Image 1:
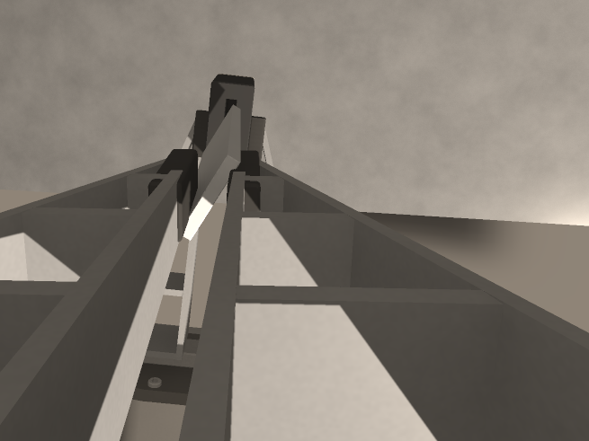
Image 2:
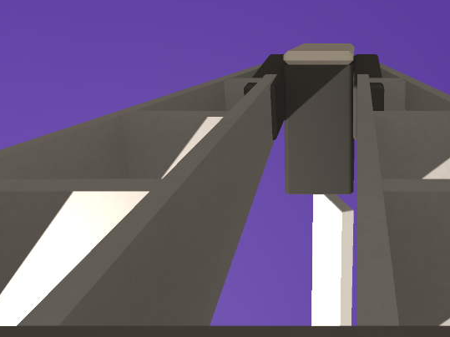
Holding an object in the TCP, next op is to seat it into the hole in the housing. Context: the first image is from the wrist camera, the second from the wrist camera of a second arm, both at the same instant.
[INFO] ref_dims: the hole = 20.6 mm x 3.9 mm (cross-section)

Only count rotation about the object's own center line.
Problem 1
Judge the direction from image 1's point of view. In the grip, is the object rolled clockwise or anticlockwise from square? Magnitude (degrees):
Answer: clockwise, 31°
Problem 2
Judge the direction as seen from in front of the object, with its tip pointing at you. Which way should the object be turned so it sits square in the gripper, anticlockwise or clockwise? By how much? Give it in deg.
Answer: clockwise, 31°
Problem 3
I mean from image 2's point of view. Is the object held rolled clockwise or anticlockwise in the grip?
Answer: anticlockwise
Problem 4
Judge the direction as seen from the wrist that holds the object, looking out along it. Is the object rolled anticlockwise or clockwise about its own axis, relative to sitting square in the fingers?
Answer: clockwise
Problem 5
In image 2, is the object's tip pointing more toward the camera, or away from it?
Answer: toward
